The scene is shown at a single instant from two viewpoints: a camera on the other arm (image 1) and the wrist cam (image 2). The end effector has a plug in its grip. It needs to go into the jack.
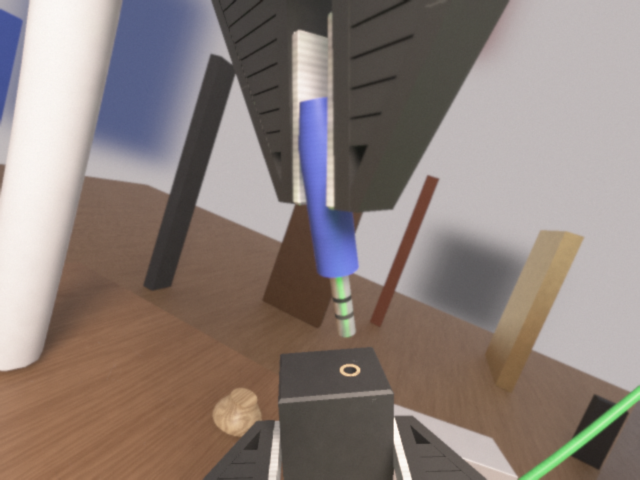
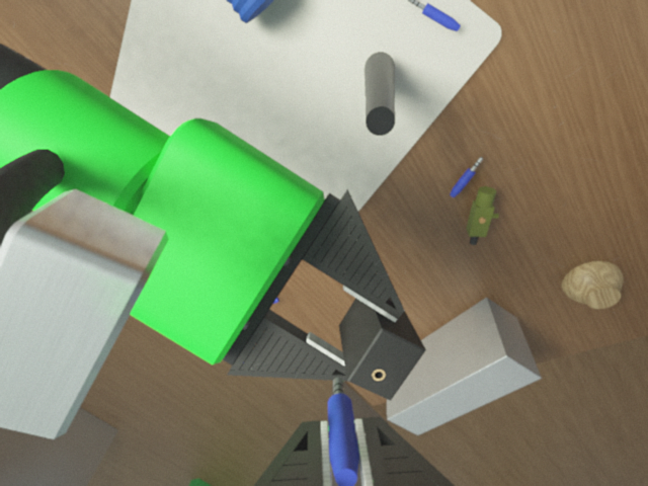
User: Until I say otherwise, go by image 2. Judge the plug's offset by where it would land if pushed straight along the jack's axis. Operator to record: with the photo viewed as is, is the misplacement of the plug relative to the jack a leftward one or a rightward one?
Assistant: Leftward

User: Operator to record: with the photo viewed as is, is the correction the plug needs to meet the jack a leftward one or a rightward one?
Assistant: Rightward

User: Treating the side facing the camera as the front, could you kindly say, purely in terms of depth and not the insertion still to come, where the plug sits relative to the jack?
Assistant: In front of it

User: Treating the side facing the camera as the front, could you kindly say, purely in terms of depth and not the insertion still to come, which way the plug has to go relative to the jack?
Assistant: Toward the back

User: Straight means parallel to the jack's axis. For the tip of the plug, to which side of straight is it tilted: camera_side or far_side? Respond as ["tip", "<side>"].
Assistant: ["tip", "far_side"]

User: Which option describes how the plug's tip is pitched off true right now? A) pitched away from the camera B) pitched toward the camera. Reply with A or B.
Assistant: A
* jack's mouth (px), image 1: (350, 370)
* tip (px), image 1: (346, 333)
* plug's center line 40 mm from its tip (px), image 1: (317, 120)
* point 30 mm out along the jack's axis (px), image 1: (347, 266)
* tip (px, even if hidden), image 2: (337, 381)
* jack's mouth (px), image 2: (378, 375)
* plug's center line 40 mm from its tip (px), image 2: (345, 468)
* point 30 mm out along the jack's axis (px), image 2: (394, 429)
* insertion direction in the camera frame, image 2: [-0.02, -0.26, 0.96]
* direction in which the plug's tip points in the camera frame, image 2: [0.01, -0.12, 0.99]
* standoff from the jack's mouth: 24 mm
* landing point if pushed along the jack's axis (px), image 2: (333, 343)
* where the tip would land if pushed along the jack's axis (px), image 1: (349, 440)

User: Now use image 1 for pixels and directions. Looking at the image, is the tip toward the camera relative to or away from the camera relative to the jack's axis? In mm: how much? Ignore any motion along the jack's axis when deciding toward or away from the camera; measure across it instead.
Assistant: toward, 25 mm

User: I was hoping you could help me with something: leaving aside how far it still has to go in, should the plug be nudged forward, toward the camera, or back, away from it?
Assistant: back
